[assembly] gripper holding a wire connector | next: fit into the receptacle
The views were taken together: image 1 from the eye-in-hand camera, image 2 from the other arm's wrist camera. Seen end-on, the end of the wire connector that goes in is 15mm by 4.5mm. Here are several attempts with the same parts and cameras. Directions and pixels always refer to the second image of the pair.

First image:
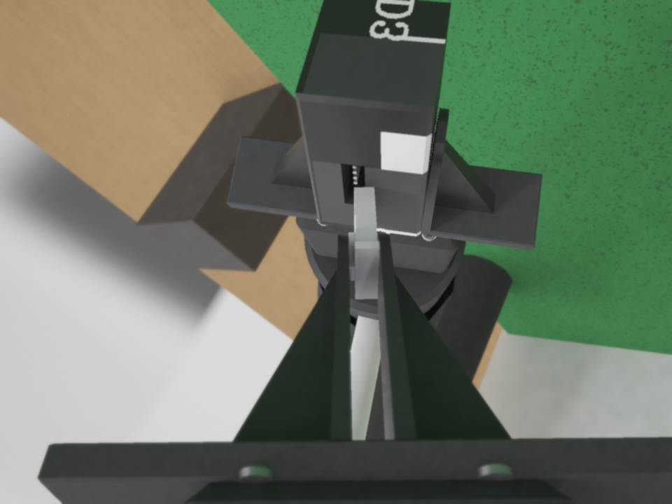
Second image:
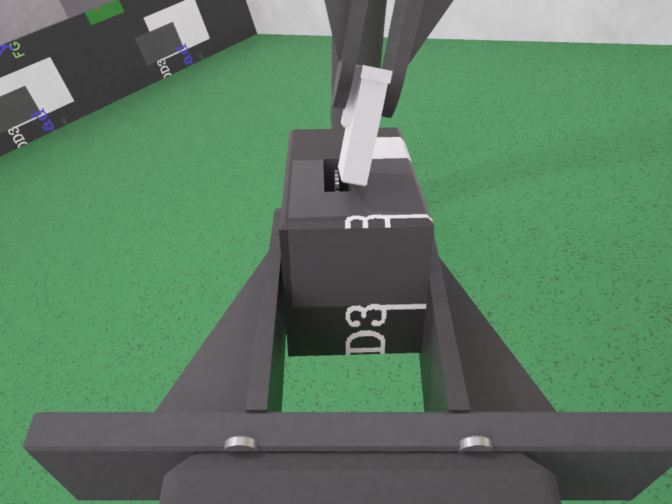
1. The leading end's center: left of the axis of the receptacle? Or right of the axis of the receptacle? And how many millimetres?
right, 3 mm

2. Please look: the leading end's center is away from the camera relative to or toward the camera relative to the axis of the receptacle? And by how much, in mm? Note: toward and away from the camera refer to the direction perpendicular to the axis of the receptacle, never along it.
toward, 6 mm

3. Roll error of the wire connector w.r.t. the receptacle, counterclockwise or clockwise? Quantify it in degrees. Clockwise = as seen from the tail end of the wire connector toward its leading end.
clockwise, 1°

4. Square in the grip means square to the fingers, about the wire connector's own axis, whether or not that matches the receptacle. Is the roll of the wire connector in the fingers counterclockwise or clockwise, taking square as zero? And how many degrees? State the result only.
0°
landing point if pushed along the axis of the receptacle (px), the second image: (351,187)
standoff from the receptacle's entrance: 2 mm

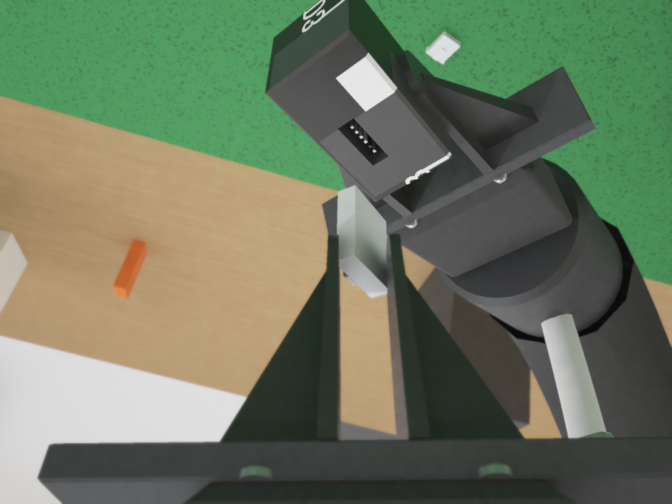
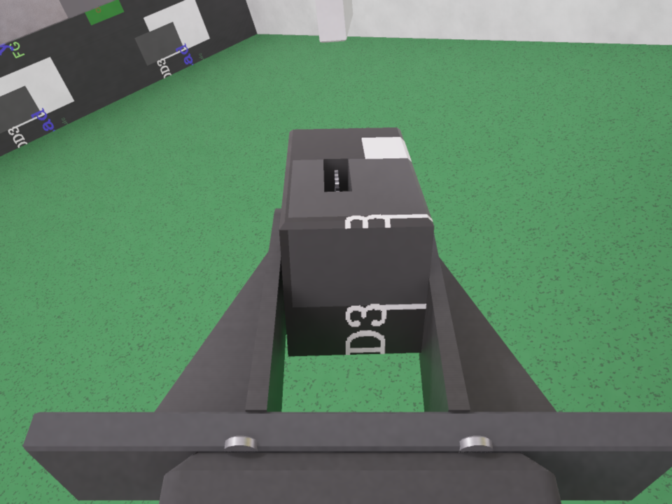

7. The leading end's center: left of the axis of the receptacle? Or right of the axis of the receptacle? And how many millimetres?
0 mm

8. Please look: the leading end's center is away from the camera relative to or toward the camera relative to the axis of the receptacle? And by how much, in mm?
away, 2 mm

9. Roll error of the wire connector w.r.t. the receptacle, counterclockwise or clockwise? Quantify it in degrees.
clockwise, 8°

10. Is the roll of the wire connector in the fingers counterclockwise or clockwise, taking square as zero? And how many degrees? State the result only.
counterclockwise, 30°
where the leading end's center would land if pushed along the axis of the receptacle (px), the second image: (338,169)
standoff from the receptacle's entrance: 27 mm

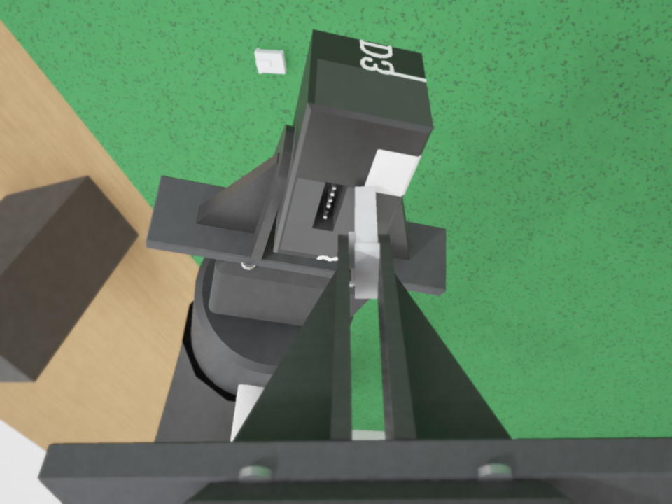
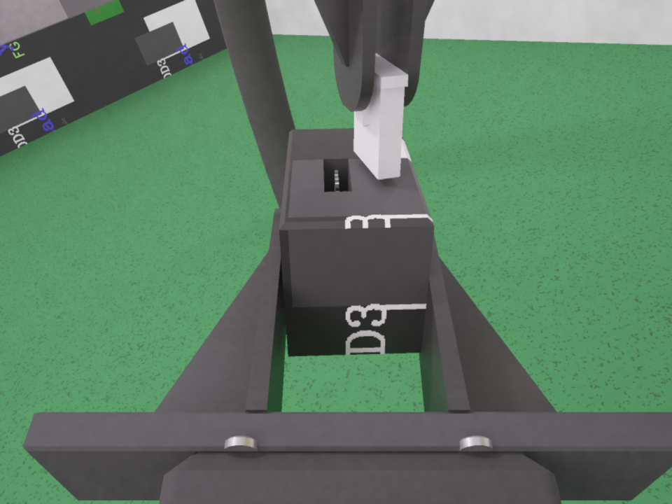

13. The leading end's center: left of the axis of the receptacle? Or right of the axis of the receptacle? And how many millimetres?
right, 8 mm

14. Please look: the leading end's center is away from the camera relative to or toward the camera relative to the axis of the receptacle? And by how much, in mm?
away, 3 mm

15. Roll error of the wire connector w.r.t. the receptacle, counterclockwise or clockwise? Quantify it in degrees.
counterclockwise, 15°

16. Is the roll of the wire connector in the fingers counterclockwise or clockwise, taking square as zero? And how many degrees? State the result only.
0°
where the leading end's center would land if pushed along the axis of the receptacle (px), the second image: (375,168)
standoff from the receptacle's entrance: 1 mm

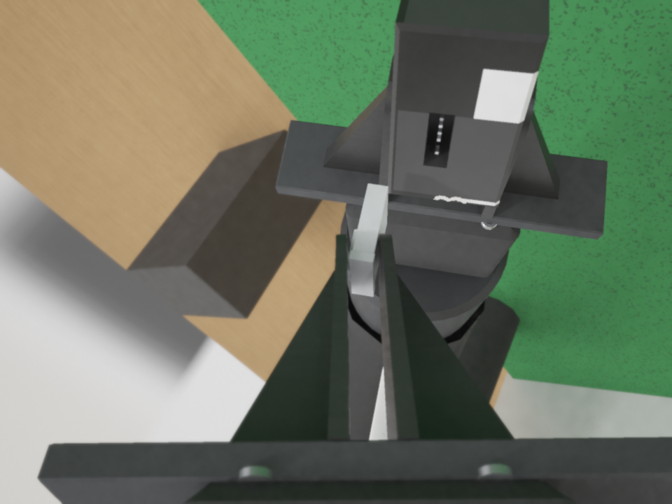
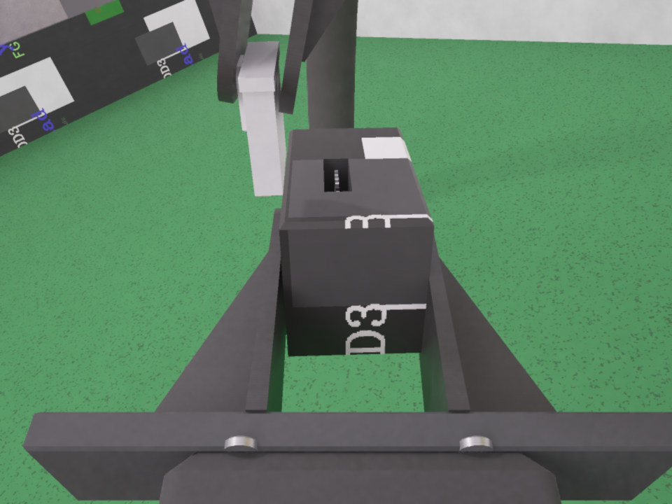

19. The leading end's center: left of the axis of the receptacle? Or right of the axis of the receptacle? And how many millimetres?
left, 12 mm

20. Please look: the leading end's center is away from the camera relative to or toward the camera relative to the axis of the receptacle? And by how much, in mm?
toward, 14 mm

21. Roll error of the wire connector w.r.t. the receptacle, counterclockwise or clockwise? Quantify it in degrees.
0°

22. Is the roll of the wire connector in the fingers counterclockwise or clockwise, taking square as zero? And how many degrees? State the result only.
counterclockwise, 2°
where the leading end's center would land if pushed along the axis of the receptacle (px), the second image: (274,210)
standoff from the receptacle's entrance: 7 mm
